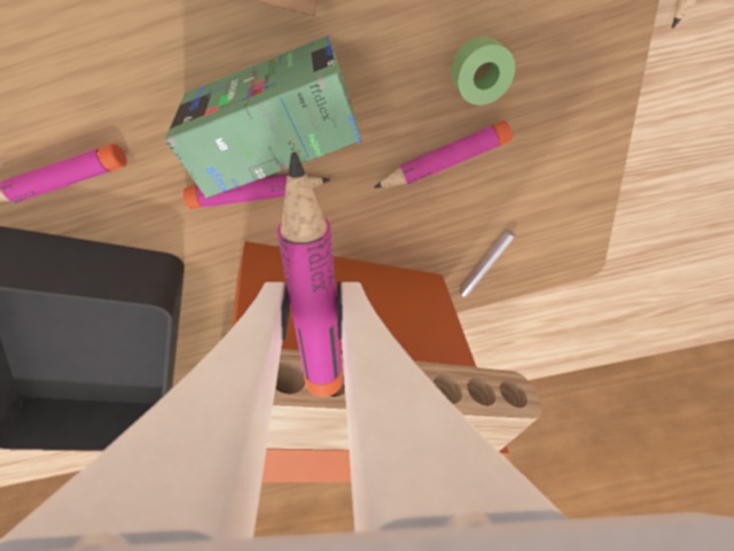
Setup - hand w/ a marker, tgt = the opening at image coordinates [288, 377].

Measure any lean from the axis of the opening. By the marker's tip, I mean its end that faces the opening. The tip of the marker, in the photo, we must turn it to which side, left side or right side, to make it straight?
left
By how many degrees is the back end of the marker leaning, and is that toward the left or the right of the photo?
18.8°, toward the left.
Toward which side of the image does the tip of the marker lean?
Right
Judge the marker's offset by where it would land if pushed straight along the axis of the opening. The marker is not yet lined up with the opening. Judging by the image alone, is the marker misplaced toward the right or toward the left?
Toward the right
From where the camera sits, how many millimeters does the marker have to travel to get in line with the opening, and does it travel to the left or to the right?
14.3 mm, to the left
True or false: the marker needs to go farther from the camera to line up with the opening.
True
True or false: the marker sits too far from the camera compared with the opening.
False
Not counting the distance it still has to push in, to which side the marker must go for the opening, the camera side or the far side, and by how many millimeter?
To the far side, 18.4 mm.
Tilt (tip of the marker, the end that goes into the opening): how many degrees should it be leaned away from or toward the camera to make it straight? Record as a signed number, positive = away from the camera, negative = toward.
-6.1°
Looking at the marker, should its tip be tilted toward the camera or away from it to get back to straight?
toward
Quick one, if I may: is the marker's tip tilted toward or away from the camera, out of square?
Away
